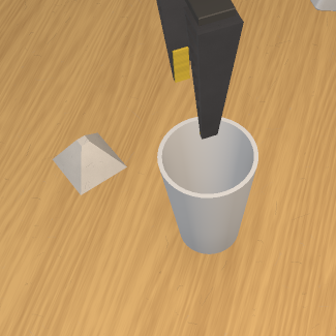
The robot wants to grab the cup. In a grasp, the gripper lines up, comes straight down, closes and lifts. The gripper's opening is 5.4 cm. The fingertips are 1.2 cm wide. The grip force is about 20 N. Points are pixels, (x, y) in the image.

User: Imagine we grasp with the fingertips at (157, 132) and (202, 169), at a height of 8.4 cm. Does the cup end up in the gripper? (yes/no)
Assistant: yes
